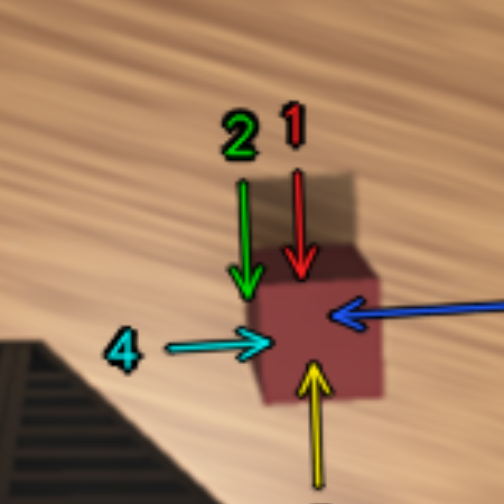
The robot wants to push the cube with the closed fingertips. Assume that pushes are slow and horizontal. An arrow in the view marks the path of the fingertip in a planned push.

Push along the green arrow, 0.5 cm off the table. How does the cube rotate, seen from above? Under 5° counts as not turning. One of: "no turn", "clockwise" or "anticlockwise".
anticlockwise
